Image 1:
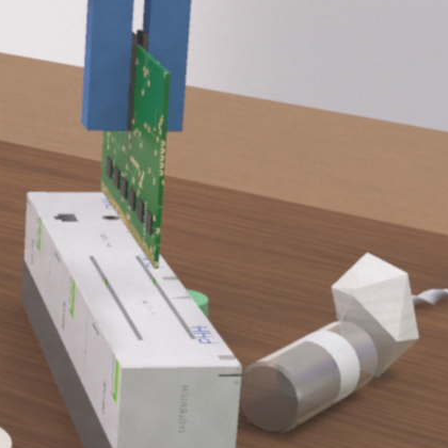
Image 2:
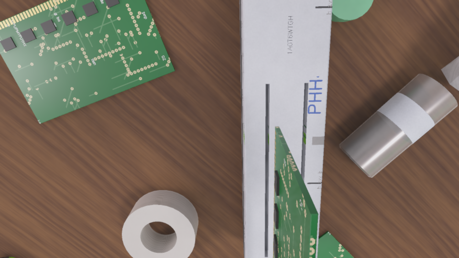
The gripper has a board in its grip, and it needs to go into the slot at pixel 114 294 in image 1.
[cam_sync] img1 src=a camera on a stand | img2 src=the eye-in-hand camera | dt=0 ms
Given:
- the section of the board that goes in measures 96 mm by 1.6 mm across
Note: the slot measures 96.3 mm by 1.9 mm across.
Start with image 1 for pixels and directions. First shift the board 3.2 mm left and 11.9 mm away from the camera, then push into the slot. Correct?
Yes. It's already straight, so go ahead.
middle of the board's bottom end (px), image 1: (127, 226)
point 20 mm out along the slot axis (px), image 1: (117, 241)
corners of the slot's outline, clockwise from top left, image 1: (89, 257), (94, 257), (142, 337), (136, 337)
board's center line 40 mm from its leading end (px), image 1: (133, 113)
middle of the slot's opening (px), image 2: (266, 177)
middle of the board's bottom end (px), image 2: (275, 231)
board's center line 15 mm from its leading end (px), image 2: (279, 254)
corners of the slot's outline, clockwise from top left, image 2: (265, 88), (269, 88), (268, 253), (264, 253)
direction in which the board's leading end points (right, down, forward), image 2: [0.02, -0.29, 0.96]
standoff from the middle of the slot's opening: 29.2 mm
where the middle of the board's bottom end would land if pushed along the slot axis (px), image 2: (268, 198)
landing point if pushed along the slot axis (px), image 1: (122, 305)
